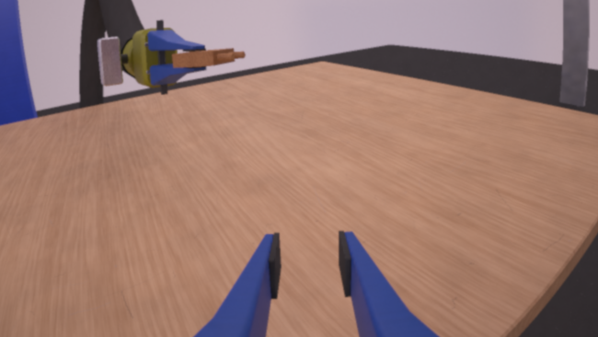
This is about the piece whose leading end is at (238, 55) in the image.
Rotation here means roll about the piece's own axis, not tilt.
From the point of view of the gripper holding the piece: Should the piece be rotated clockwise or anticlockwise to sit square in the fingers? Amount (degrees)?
1.9° anticlockwise
